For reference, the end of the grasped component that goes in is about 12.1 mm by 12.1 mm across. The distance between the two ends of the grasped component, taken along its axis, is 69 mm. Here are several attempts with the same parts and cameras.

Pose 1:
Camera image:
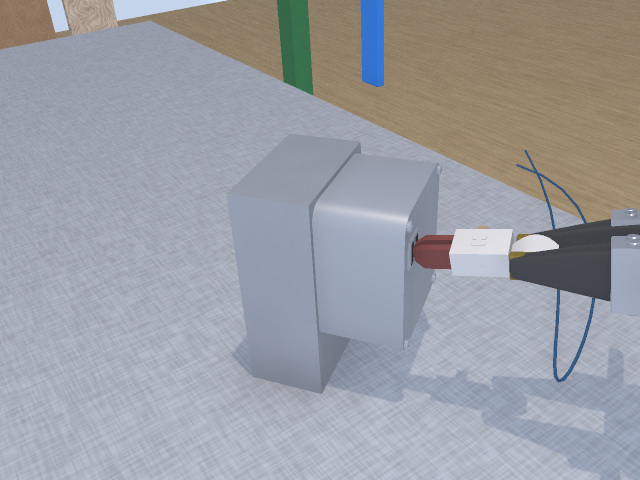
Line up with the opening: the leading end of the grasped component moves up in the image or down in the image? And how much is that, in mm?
Up, 1.2 mm

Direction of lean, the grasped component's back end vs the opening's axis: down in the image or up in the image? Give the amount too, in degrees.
Up, 8°

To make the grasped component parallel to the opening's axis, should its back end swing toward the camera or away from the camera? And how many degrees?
Away, 4°

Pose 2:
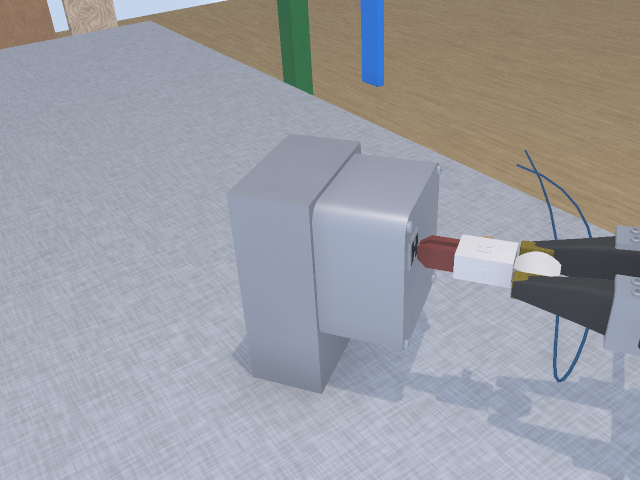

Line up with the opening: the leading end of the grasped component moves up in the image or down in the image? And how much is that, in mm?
0.0 mm

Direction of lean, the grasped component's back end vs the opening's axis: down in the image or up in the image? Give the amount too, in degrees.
0°

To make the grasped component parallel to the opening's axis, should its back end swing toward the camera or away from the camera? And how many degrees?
0°

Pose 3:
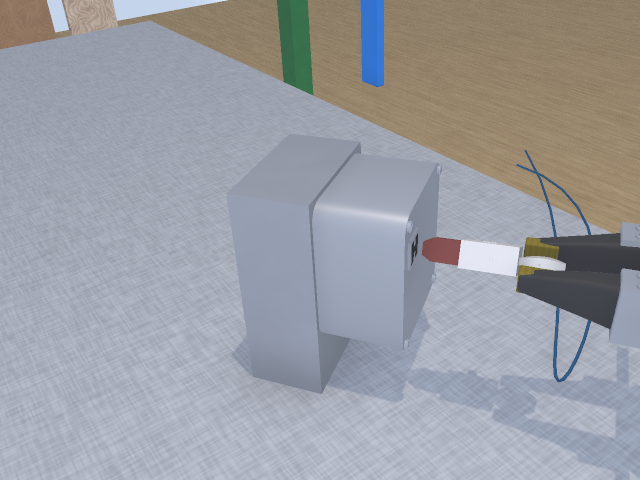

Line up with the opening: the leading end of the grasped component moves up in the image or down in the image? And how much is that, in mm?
Down, 1.4 mm

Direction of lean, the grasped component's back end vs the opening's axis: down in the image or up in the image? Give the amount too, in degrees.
Up, 1°

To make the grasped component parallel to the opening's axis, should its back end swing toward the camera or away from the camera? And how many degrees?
Away, 2°

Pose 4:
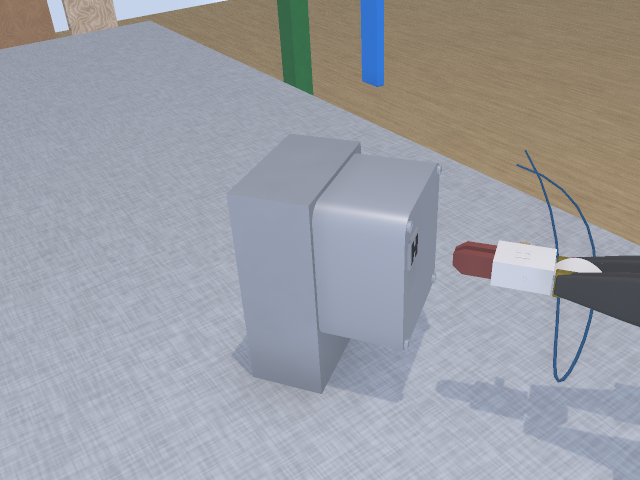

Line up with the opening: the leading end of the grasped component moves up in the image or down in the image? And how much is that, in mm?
Up, 0.2 mm

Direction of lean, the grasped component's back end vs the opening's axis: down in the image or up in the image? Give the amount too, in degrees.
0°

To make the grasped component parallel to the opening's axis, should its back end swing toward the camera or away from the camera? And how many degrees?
0°

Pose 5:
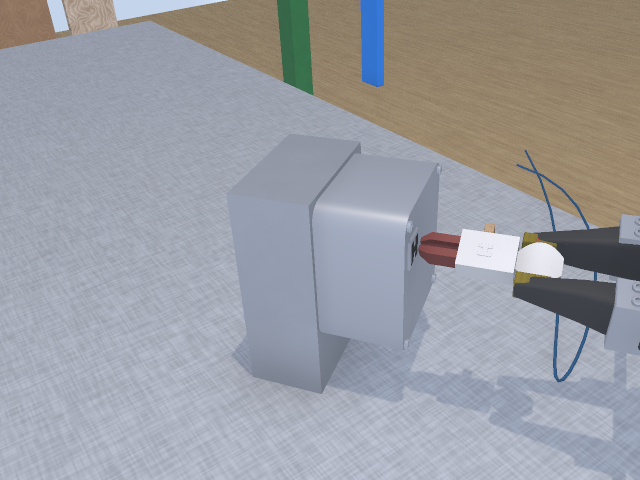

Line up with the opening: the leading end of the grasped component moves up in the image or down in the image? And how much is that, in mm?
Down, 1.7 mm

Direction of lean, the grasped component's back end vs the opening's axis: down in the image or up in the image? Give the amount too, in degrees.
0°

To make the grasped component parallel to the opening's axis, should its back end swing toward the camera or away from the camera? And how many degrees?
0°

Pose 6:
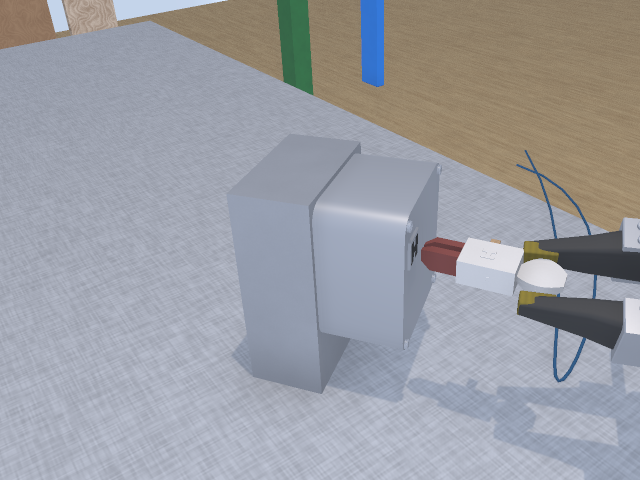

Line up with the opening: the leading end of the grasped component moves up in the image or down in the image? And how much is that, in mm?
Up, 0.5 mm

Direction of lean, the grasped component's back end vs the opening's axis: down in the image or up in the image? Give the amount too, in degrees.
Down, 3°

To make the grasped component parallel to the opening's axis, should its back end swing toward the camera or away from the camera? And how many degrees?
Away, 5°
